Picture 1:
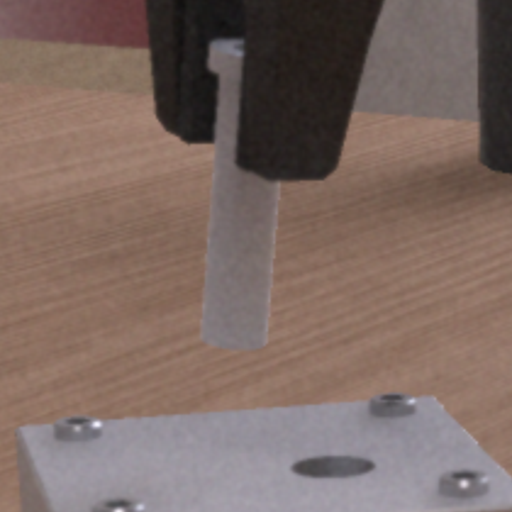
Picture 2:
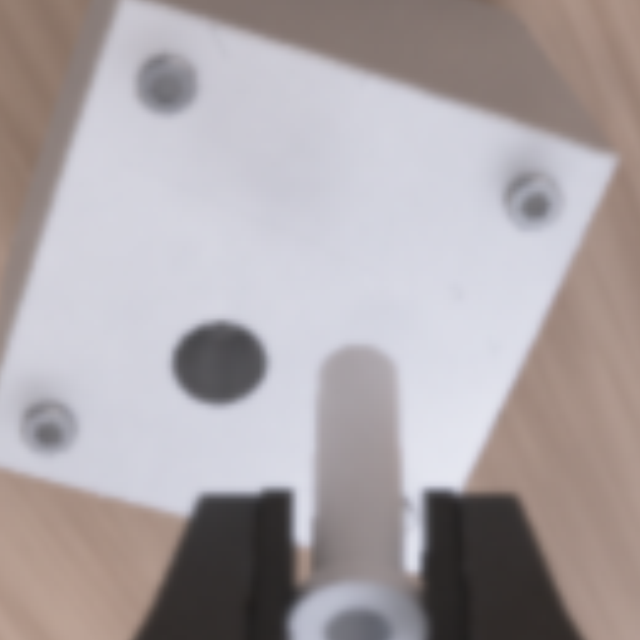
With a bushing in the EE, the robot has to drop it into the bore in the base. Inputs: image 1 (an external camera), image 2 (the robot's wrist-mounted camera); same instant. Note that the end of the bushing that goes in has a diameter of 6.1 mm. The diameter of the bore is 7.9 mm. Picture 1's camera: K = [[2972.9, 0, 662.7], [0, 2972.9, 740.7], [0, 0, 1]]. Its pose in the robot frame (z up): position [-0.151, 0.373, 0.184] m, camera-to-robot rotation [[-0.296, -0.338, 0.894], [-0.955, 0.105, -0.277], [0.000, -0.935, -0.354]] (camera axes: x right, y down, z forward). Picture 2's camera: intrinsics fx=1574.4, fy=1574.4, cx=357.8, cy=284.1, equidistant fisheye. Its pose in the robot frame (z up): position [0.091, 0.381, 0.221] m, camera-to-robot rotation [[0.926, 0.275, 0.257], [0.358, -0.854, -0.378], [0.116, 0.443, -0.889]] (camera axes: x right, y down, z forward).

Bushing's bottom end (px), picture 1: [233, 340]
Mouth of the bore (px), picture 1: [332, 466]
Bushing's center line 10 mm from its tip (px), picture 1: [241, 235]
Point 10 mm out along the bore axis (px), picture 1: [328, 361]
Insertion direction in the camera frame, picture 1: [0.00, 0.94, 0.35]
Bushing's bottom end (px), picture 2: [358, 378]
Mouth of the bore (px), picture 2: [219, 363]
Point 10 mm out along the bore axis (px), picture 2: [224, 428]
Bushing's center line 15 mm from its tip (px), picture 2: [358, 506]
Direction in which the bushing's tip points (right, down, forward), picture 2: [0.00, -0.51, 0.86]
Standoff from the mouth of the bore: 11 mm
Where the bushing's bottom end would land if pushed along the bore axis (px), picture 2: [342, 312]
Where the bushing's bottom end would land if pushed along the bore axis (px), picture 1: [239, 452]
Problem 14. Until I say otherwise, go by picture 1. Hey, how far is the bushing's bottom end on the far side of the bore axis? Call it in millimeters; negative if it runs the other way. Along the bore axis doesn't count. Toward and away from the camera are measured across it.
6
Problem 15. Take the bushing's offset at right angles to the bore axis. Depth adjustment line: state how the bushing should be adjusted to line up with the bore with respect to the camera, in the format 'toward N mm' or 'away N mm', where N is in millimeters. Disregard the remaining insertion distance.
toward 6 mm
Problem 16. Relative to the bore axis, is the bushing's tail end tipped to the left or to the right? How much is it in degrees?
7.2° right
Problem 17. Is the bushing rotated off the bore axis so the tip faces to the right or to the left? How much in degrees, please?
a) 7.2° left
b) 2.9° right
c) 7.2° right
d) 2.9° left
a
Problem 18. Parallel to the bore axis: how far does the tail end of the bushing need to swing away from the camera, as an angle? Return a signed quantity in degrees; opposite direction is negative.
3.4
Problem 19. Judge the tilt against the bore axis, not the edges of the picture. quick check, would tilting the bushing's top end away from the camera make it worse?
no
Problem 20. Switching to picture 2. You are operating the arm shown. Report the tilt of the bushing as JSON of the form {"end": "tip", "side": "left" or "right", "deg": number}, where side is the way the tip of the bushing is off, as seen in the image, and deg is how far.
{"end": "tip", "side": "right", "deg": 7.1}
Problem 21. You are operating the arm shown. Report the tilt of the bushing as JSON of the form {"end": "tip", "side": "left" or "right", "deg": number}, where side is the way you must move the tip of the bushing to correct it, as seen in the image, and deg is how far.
{"end": "tip", "side": "left", "deg": 7.1}
